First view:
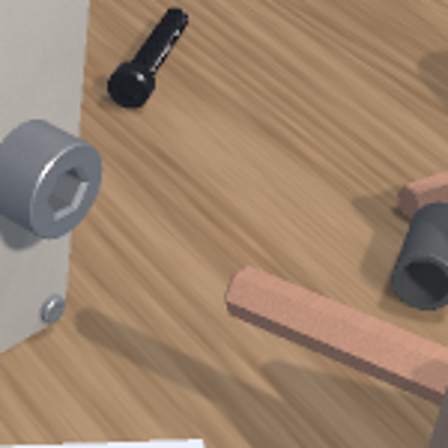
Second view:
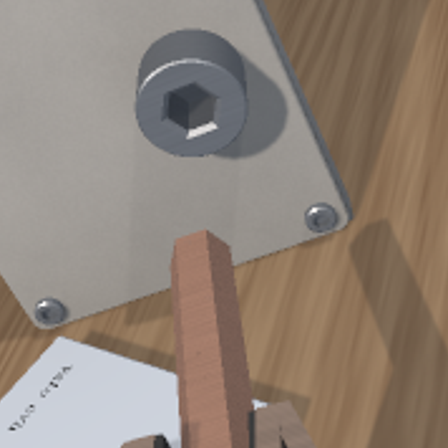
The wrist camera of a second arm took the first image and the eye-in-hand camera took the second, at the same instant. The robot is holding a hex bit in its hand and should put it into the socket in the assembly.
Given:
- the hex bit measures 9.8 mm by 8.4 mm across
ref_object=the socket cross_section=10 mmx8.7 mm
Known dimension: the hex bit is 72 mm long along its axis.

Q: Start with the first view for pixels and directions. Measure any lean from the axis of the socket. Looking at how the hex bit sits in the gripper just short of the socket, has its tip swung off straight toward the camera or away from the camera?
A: Its tip has swung 2° toward the camera.
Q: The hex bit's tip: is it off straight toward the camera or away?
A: Toward, by 2°.
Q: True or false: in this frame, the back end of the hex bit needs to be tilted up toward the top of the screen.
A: False
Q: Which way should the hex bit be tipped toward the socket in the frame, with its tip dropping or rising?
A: rising
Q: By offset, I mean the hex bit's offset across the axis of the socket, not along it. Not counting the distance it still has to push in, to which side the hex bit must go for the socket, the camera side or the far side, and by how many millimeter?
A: To the camera side, 2 mm.
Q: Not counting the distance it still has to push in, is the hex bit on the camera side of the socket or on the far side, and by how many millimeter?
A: On the far side, 2 mm.
